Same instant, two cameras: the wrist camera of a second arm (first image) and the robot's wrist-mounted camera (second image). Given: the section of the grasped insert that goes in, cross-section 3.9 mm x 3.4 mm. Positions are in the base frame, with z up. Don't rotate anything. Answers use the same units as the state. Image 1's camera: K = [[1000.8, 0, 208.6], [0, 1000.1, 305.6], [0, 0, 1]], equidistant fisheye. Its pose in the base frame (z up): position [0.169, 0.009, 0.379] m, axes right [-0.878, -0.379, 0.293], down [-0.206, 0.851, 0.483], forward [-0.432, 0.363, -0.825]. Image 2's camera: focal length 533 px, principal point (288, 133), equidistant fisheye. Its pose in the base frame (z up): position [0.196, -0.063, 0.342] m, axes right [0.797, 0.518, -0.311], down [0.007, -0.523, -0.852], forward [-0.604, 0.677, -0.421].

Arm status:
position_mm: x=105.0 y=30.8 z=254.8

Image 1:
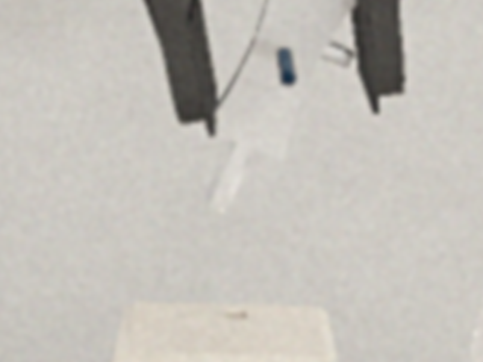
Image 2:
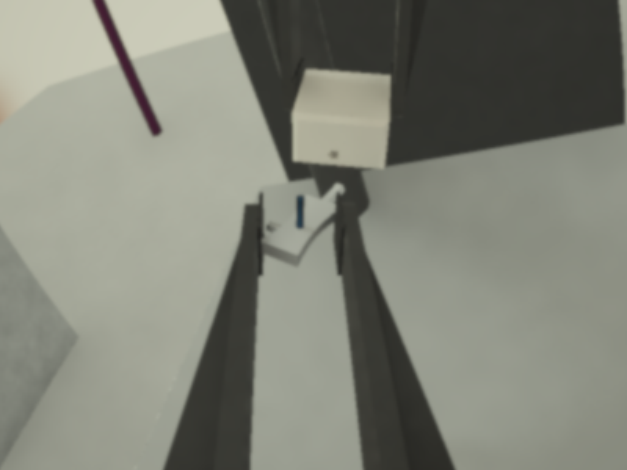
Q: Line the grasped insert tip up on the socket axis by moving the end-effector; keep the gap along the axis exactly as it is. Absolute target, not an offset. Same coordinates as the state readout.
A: x=101.7 y=29.5 z=255.3
